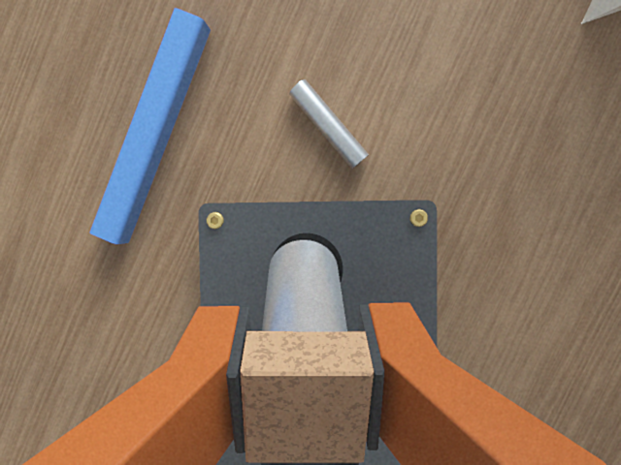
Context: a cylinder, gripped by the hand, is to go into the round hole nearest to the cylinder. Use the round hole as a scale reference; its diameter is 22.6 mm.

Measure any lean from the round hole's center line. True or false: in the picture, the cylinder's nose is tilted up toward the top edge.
True
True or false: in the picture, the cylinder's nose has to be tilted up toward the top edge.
False
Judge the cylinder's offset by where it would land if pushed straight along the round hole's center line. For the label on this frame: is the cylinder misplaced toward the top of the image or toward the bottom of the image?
Top
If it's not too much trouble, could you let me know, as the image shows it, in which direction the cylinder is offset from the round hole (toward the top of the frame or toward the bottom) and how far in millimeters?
Toward the top of the frame, 1.8 mm
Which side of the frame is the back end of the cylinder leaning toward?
Right
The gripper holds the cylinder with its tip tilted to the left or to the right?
The tip is tilted to the left.
